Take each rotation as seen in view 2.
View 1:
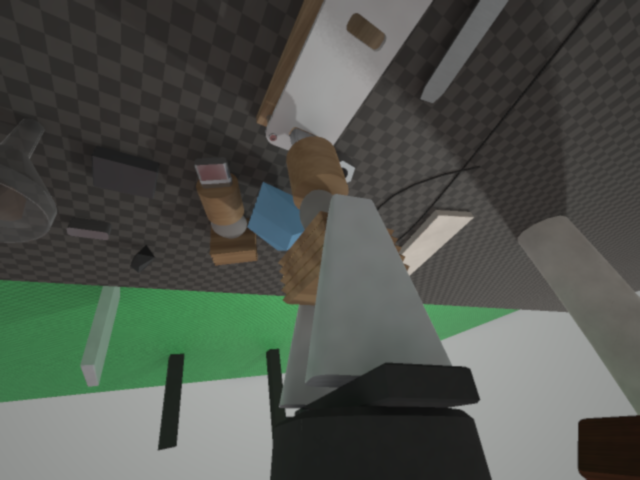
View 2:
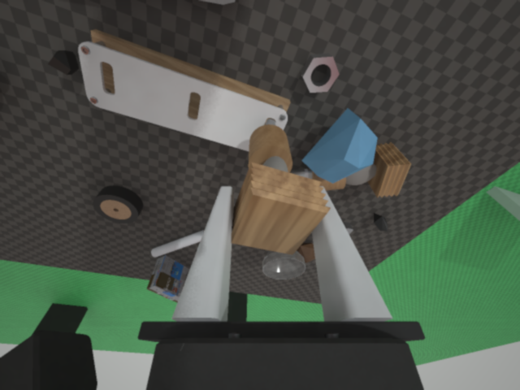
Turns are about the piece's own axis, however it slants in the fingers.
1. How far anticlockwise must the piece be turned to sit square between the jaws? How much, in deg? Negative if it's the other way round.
19
